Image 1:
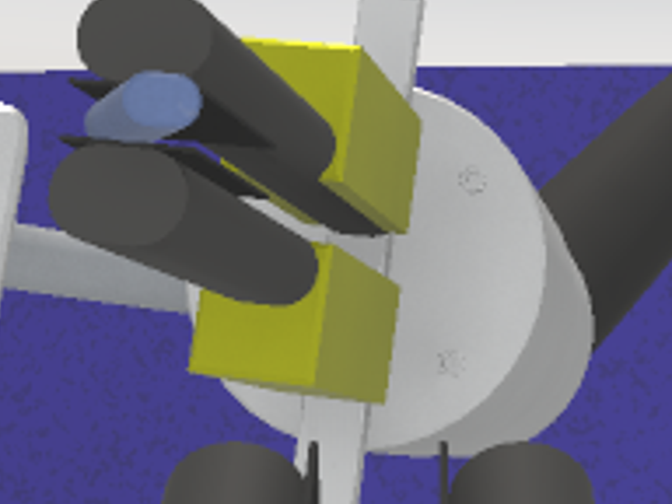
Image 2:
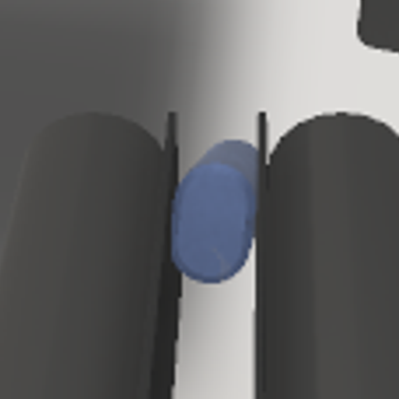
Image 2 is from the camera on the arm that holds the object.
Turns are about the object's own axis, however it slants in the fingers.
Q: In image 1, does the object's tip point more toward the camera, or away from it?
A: toward

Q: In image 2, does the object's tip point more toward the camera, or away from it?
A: away

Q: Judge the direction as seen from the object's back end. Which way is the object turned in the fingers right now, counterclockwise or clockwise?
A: clockwise
